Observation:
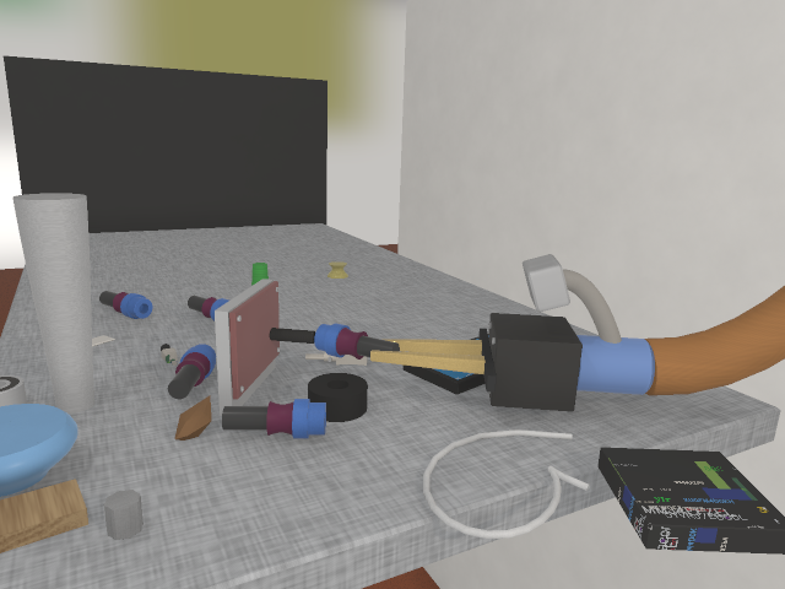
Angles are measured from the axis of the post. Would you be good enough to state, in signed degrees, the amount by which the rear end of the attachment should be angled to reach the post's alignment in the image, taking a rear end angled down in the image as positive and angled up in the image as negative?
-7°
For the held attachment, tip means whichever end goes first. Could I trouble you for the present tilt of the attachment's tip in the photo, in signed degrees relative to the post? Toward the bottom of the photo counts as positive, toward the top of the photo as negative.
-7°
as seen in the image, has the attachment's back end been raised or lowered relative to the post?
it's been lowered.
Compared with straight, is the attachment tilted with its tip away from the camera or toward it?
It's tilted with its tip away from the camera.
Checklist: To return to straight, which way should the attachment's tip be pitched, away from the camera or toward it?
The tip should be pitched 17° toward the camera.
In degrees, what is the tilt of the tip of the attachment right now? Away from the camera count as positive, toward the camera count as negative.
+17°
